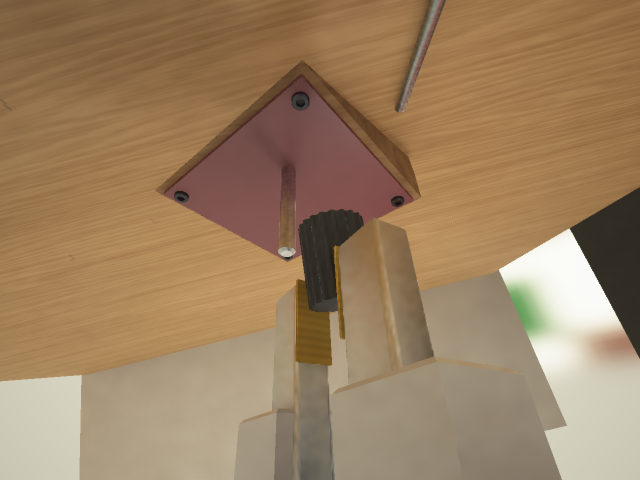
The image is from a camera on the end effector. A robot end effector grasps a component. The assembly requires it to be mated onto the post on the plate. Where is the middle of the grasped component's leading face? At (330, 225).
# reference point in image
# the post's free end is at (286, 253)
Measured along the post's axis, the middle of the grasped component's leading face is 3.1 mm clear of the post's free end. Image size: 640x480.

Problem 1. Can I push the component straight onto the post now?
Not yet. Swing the component's rear end 7° left and 11° towards the camera, pivoting on its leading end. Shift the component 14 mm left and 20 mm away from the camera. Then slide it straight on.
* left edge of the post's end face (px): (280, 253)
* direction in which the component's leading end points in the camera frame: [-0.15, -0.91, 0.39]
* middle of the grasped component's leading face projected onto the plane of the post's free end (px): (329, 216)
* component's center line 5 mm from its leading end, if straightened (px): (331, 239)
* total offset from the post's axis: 24 mm
